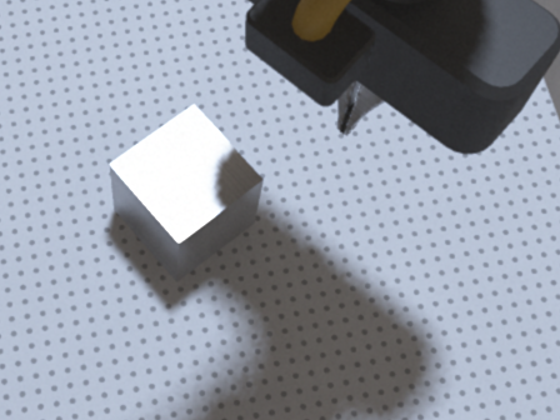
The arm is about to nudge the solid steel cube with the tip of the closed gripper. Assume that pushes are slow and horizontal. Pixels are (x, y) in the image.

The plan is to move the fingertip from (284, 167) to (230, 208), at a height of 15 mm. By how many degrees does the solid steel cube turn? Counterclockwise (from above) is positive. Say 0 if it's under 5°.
-7
